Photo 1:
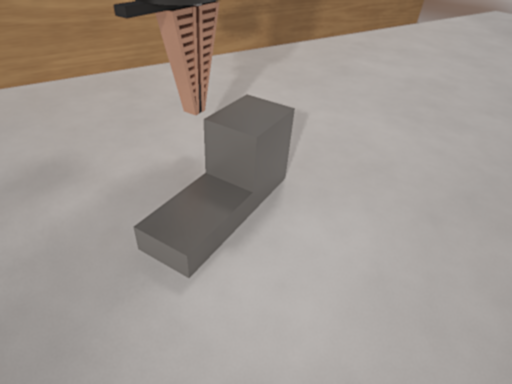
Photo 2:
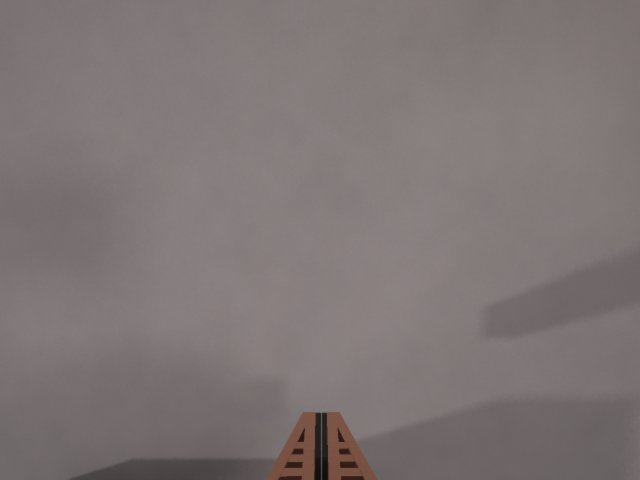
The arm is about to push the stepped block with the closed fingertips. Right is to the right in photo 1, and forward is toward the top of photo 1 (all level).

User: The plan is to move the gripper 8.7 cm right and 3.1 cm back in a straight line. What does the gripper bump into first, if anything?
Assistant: The stepped block
